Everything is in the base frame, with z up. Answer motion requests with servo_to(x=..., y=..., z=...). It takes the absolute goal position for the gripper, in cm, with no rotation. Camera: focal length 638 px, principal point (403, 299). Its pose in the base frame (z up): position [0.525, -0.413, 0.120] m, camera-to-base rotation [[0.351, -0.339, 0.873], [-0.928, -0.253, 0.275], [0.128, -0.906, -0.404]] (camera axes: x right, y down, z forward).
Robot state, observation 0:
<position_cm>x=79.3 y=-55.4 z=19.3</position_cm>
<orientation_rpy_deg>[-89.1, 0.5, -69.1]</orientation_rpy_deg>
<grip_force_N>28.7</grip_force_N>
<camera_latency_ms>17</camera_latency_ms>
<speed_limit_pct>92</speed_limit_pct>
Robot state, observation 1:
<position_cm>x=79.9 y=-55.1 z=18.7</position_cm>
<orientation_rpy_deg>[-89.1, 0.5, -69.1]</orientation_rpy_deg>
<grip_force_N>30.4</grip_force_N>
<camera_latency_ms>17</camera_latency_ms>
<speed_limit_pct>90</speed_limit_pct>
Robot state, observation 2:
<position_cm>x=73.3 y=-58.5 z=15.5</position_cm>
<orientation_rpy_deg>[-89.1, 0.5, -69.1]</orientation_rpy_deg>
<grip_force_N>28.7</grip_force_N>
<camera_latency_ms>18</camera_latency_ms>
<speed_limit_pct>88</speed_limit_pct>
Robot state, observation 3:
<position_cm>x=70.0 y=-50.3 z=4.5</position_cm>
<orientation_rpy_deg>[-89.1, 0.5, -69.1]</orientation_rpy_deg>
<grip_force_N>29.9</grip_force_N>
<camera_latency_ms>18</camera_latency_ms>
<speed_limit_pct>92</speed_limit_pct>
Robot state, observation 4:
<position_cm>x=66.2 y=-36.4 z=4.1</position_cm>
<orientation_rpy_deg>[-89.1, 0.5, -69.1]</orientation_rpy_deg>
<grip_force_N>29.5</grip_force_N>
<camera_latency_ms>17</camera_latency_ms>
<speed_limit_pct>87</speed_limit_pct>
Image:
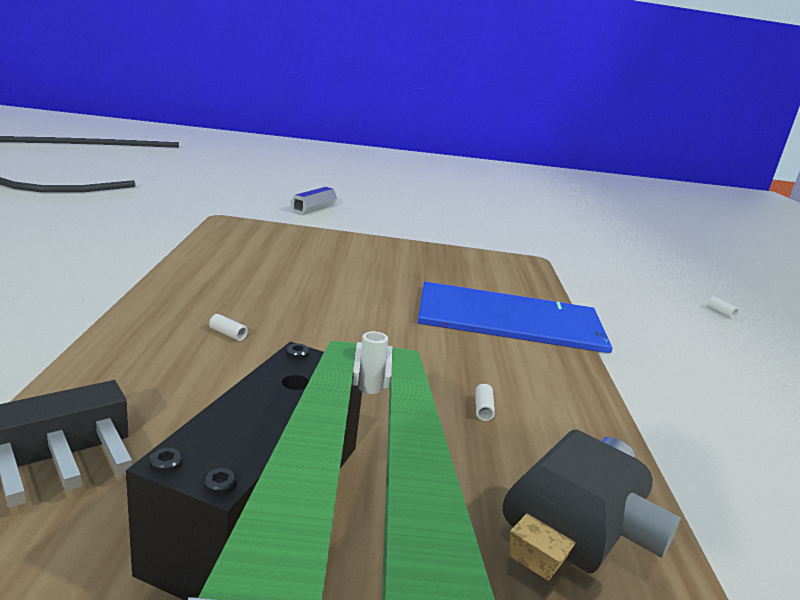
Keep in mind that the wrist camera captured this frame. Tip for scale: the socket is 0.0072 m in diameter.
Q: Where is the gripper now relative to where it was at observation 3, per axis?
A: x=-3.8 y=13.9 z=-0.4

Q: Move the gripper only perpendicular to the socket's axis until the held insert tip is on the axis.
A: servo_to(x=66.1, y=-34.3, z=4.1)

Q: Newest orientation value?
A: [-89.1, 0.5, -69.1]
